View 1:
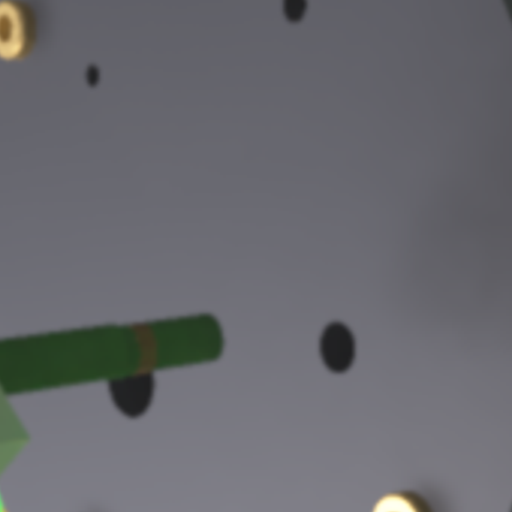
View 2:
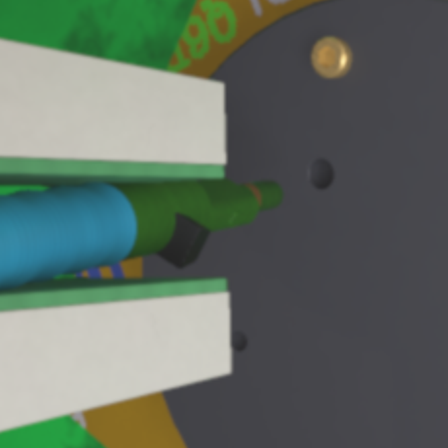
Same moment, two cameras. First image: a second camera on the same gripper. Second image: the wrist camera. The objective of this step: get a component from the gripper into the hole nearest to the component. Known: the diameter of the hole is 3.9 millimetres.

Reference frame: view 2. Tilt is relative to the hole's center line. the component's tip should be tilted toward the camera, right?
yes
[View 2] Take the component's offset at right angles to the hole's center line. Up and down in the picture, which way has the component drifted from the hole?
Down
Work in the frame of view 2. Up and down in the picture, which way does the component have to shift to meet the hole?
Up
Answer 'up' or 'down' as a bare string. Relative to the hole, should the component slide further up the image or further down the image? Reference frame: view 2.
up
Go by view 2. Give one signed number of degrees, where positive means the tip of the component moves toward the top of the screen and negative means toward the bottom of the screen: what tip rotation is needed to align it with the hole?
-3
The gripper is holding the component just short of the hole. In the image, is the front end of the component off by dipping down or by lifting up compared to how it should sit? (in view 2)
up
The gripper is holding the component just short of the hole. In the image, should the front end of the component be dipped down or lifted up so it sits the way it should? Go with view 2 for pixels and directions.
down
